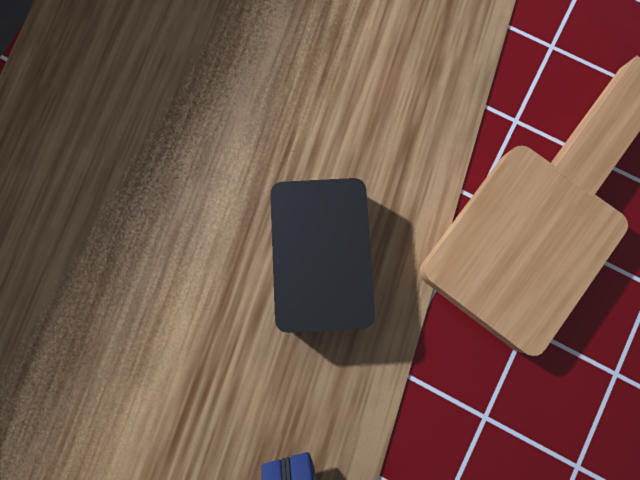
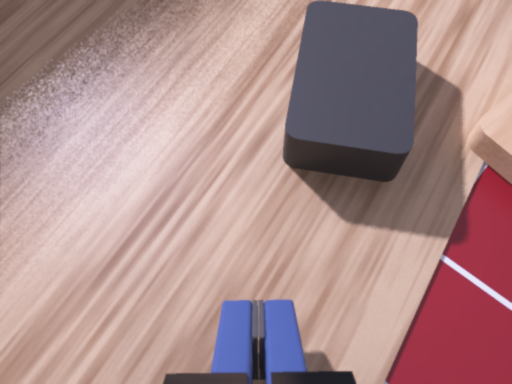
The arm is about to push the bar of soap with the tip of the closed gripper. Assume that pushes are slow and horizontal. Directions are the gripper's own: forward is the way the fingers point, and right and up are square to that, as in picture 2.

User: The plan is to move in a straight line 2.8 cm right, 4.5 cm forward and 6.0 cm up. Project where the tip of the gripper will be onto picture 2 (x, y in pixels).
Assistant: (320, 143)

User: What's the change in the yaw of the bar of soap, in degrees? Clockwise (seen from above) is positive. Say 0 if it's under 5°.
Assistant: 0

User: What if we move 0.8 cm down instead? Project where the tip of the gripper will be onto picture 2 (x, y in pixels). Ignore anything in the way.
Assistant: (259, 339)
